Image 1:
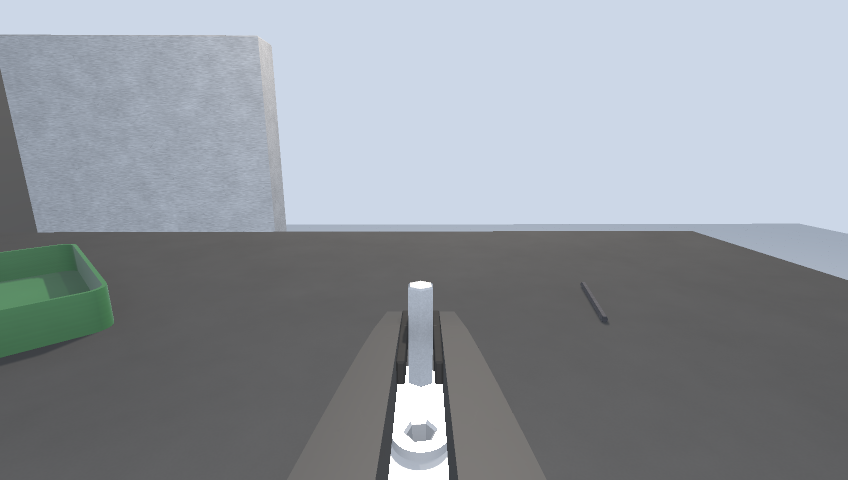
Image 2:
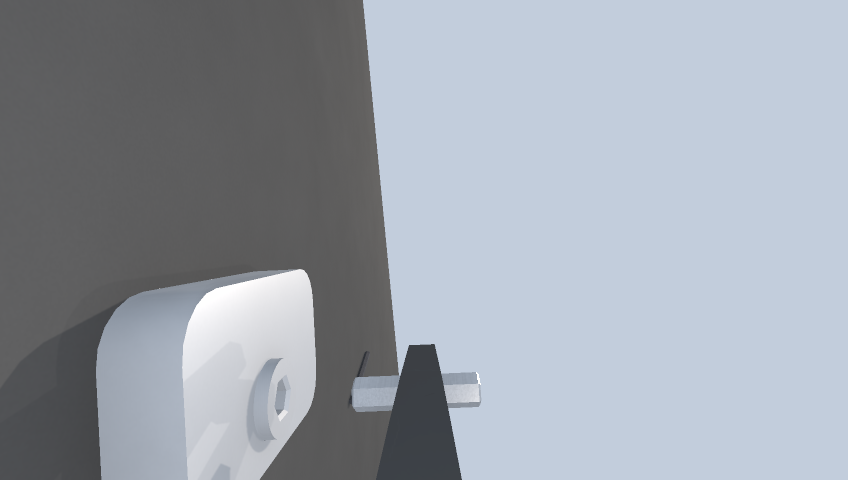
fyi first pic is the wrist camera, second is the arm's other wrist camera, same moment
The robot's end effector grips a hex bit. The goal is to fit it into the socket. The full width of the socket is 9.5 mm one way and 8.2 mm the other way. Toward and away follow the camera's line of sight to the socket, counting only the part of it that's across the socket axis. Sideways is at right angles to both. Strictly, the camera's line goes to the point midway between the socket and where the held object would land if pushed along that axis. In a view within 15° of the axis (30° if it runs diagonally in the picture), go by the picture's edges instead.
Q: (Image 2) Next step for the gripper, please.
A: Turn the hex bit 21° clockwise, as seen from its rear end. Then push it straight in.
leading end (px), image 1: (420, 380)
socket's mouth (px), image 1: (420, 430)
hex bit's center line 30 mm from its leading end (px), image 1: (420, 292)
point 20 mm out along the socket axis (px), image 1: (420, 376)
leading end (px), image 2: (354, 394)
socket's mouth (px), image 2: (283, 397)
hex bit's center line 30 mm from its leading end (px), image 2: (470, 389)
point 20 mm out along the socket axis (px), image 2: (359, 394)
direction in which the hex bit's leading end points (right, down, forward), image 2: [-1.00, 0.05, 0.02]
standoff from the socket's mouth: 18.6 mm
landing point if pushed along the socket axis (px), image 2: (283, 397)
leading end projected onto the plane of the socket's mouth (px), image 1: (420, 430)
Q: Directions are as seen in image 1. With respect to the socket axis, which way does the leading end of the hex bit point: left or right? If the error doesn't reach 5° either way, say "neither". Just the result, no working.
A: neither
